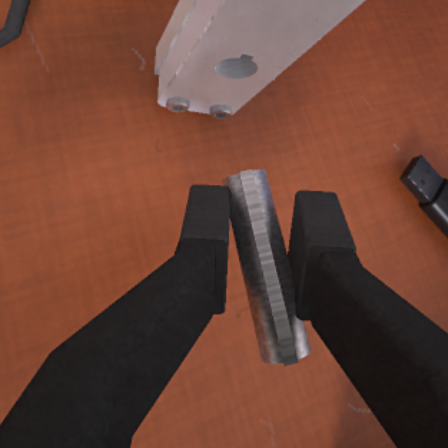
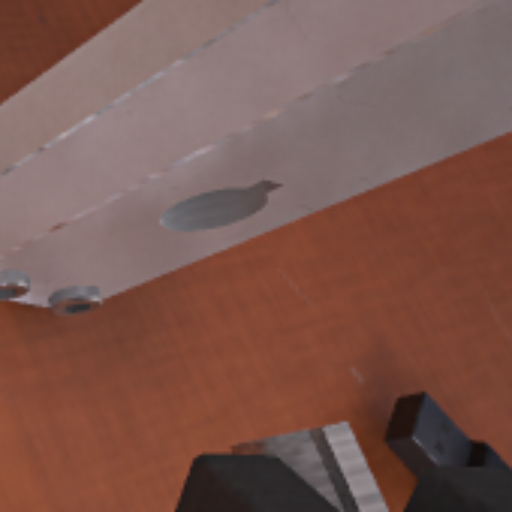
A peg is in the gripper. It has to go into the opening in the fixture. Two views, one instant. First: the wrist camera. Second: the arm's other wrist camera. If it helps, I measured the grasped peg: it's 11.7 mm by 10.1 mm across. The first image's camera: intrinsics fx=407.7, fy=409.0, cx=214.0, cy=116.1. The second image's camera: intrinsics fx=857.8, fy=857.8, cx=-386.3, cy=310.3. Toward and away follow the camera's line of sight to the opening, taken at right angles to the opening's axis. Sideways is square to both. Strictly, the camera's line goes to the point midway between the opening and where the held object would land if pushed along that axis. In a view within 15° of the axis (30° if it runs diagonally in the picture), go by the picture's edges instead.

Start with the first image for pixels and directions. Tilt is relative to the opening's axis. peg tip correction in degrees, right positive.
12.7
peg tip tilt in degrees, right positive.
-12.7
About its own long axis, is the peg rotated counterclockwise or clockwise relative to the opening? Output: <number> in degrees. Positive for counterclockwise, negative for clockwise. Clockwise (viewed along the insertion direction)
22.8
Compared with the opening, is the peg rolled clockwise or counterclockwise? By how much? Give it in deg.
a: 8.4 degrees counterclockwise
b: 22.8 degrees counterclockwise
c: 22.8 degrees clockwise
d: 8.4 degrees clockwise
b
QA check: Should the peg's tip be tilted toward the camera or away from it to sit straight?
The tip should be tilted 6.2° away from the camera.
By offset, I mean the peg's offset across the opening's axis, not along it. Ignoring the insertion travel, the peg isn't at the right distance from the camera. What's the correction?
Bring it closer to the camera.
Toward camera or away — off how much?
0.7 mm away from the camera.
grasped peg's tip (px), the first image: (243, 175)
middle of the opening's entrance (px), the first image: (236, 68)
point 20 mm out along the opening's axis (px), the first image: (237, 147)
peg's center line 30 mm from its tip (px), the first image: (278, 321)
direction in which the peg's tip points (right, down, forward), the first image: [-0.21, -0.94, 0.28]
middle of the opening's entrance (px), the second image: (213, 210)
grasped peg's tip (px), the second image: (284, 434)
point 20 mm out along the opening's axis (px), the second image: (258, 374)
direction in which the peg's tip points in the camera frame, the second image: [-0.21, -0.94, 0.28]
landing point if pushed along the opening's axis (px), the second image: (222, 213)
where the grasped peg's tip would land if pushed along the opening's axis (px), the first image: (242, 70)
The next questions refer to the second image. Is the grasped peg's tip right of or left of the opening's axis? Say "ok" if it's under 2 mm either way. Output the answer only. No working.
ok
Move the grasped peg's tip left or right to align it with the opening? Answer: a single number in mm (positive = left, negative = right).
0.8
